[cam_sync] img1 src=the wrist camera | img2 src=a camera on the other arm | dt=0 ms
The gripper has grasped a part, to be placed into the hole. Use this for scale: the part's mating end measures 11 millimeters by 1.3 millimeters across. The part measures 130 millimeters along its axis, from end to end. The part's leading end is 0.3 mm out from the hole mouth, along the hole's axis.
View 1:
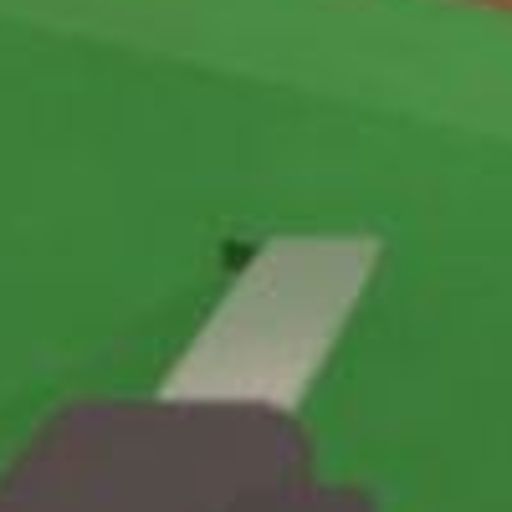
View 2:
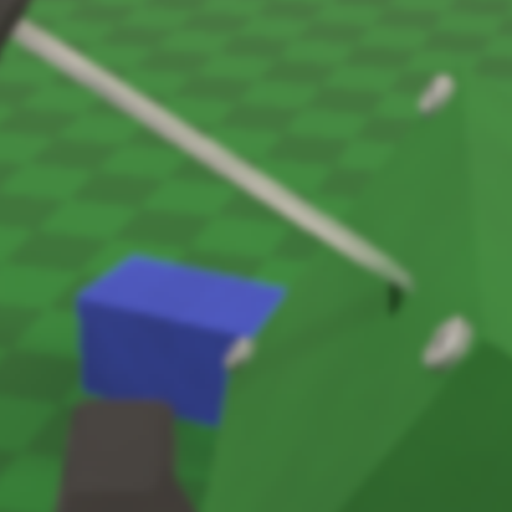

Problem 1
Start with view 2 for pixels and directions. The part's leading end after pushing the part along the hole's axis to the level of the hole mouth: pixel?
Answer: [411, 283]
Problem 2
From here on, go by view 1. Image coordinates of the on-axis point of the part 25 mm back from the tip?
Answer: [280, 317]
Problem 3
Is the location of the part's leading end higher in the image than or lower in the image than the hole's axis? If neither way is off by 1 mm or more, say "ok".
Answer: higher
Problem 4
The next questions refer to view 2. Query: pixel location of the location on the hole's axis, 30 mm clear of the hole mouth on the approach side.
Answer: [216, 178]
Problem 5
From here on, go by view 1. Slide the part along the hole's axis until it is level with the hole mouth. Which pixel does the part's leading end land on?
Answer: [328, 239]
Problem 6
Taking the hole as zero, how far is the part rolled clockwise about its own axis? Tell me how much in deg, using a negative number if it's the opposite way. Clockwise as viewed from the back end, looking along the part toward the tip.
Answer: -14.1
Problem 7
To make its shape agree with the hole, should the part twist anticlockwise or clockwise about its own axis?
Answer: clockwise
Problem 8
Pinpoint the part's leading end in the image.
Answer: [327, 240]
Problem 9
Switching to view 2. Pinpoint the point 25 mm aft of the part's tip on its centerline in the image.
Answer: [259, 184]
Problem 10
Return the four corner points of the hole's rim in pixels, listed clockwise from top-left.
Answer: [401, 265], [401, 305], [388, 321], [388, 281]
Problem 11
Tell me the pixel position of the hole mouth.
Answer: [394, 293]
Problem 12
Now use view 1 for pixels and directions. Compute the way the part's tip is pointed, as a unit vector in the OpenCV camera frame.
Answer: [0.02, -0.39, 0.92]
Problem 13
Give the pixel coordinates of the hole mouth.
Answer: [284, 268]
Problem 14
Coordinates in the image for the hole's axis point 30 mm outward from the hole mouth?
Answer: [221, 365]
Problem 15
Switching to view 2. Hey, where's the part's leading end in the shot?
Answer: [409, 282]
